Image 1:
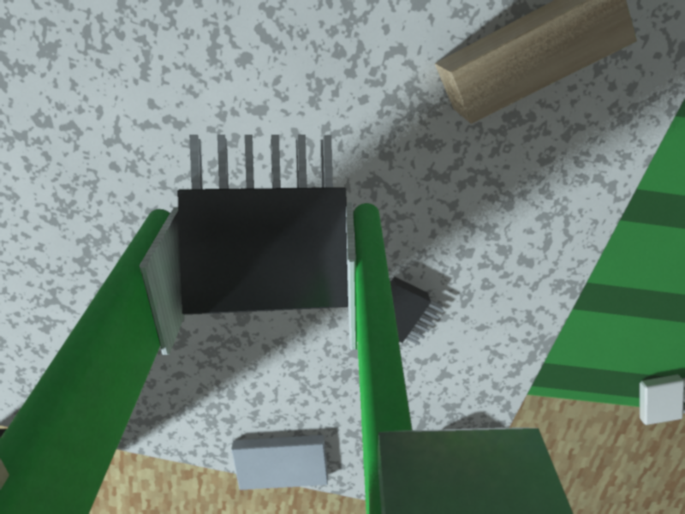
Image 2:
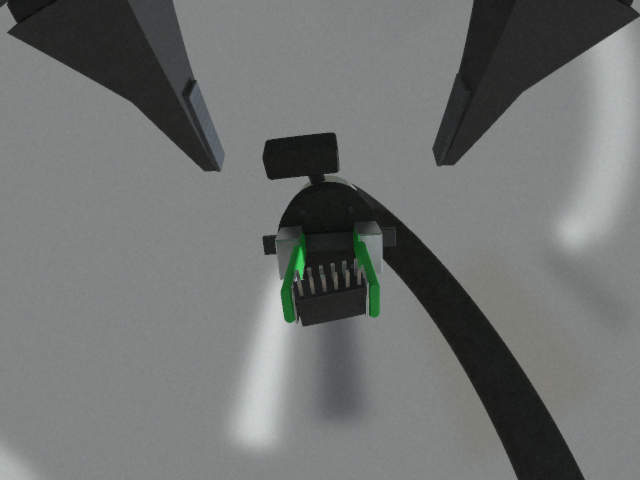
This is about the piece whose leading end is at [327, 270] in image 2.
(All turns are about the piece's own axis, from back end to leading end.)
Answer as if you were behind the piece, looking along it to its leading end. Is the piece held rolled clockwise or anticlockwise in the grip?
Clockwise
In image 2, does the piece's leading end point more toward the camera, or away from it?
Toward
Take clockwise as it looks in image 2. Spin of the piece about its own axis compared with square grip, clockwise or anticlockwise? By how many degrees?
9.2° anticlockwise
